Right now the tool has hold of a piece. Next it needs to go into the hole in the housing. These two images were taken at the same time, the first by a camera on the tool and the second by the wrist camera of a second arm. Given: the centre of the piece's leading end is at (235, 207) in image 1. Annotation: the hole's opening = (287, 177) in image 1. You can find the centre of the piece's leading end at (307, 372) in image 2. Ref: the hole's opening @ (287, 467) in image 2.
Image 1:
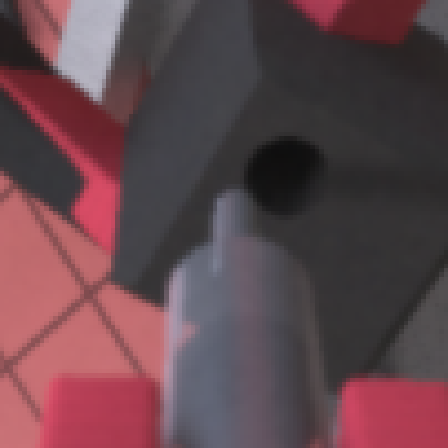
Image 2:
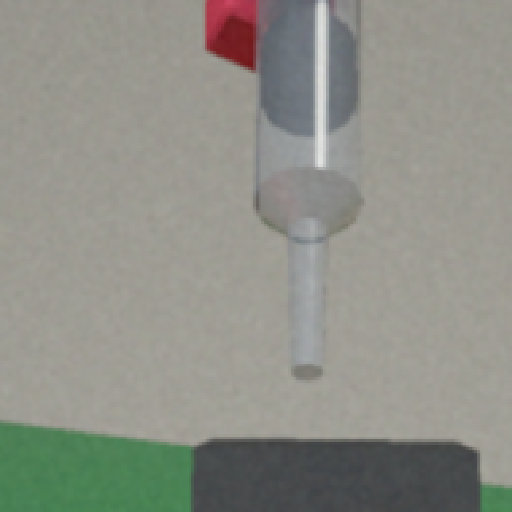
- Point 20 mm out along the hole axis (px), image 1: (299, 274)
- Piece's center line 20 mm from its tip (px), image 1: (240, 315)
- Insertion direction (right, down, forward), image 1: [-0.02, -0.52, 0.85]
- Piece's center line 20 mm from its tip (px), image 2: (308, 185)
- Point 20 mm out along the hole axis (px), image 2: (288, 283)
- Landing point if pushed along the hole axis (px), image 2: (306, 449)
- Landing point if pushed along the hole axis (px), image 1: (234, 172)
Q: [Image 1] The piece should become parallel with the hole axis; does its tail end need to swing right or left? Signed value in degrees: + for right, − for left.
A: 0
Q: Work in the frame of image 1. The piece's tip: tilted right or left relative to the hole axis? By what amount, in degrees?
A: 0 deg
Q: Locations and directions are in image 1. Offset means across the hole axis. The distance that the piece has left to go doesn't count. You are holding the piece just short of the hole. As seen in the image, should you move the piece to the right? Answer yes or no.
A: Yes
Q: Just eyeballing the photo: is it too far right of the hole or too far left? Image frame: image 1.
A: It's too far left.
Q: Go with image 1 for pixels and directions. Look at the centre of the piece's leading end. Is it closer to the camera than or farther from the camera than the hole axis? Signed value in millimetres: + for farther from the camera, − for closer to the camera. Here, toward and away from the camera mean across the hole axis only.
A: -0.9
